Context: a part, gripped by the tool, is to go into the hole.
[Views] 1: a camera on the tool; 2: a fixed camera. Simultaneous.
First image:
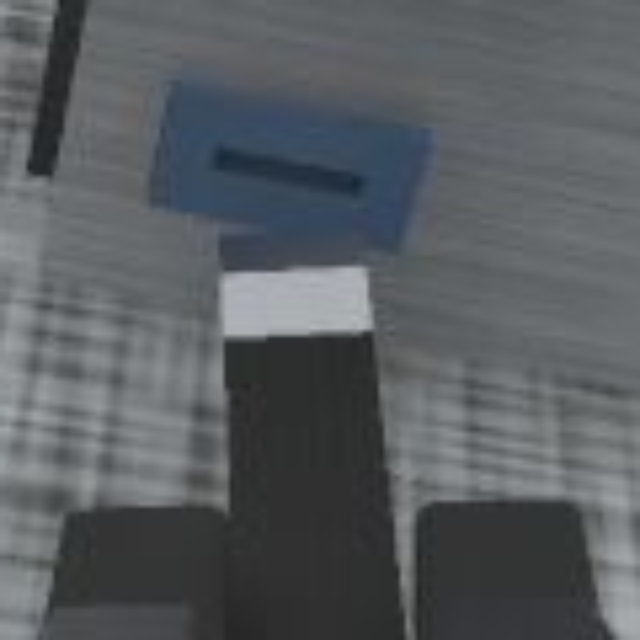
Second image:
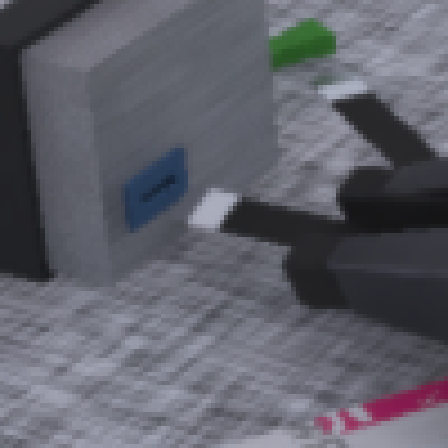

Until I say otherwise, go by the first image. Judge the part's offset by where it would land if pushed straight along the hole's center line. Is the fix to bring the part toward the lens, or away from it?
Toward the lens, 2 mm.

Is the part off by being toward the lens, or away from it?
Away from the lens, 2 mm.

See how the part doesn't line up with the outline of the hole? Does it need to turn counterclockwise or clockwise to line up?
clockwise

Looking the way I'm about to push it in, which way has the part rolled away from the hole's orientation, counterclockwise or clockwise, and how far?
Counterclockwise, 14°.

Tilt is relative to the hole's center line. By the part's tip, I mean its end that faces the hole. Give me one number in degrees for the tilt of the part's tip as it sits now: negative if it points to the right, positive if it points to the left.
+5°
